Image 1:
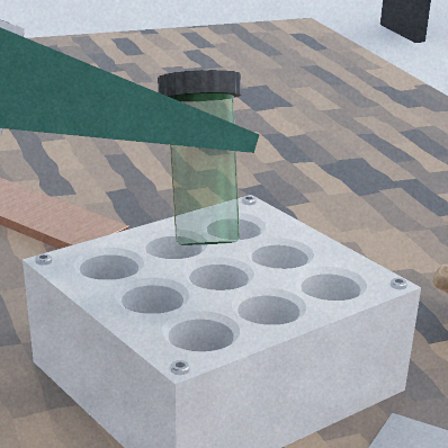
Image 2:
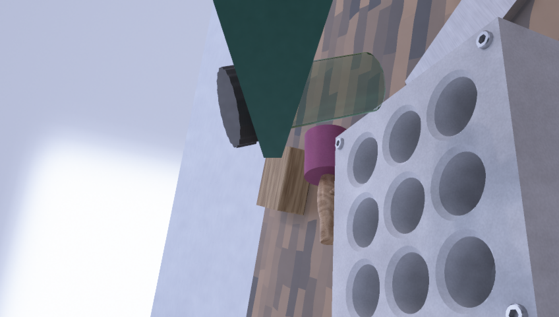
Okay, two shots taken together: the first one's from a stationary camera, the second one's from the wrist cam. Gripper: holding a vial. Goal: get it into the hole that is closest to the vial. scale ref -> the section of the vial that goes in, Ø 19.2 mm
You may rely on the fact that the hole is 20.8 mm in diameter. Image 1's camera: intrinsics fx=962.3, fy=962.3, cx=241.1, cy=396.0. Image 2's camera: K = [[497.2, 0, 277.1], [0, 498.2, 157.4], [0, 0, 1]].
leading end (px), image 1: (207, 243)
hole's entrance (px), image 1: (201, 330)
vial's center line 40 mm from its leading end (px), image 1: (200, 103)
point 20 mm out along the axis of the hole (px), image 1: (201, 274)
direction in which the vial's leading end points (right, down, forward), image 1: [0.05, 0.98, 0.20]
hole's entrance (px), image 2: (450, 105)
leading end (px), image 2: (371, 81)
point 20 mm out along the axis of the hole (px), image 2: (400, 90)
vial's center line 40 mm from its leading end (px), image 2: (253, 103)
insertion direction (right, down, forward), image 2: [0.92, 0.21, 0.34]
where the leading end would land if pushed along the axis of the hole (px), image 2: (446, 105)
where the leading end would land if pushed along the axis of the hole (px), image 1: (206, 330)
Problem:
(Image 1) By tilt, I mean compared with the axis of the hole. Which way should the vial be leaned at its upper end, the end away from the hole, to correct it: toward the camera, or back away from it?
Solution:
Toward the camera
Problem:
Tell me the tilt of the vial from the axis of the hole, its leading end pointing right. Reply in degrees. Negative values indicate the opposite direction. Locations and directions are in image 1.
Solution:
+4
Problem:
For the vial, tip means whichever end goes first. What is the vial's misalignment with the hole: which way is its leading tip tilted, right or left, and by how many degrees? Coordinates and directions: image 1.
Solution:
Right, 4 degrees
